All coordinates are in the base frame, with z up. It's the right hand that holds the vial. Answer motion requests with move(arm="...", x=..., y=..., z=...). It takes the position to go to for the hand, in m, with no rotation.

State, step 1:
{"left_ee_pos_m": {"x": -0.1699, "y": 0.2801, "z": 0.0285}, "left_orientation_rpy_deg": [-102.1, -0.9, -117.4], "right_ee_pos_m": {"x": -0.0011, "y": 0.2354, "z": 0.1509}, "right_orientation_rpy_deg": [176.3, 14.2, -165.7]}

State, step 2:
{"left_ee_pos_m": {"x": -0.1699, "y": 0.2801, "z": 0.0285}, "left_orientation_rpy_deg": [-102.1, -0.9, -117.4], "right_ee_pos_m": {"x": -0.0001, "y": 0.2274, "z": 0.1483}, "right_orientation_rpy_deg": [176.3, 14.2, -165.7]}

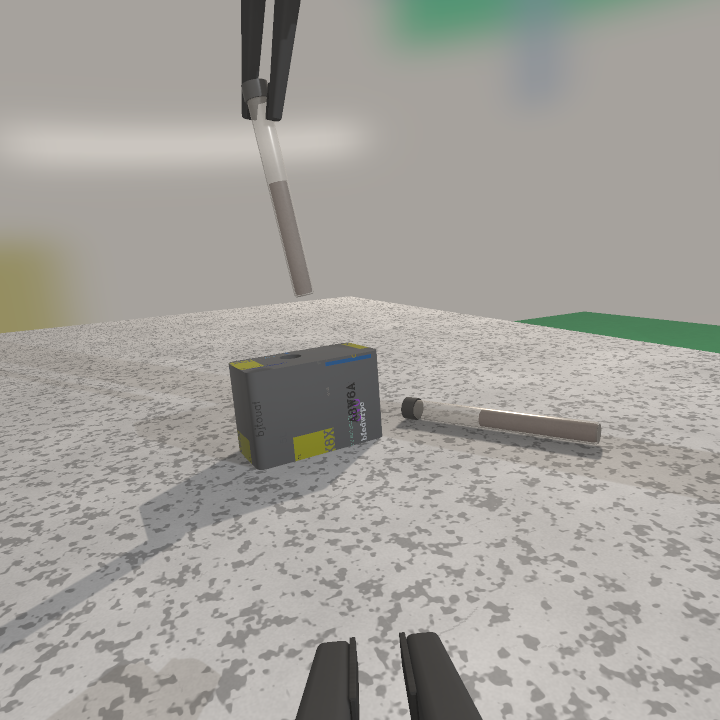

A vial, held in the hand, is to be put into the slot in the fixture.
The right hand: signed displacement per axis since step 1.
{"x": 0.0010, "y": -0.0080, "z": -0.0026}
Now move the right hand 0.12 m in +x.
move(arm="right", x=0.1199, y=0.2274, z=0.1483)
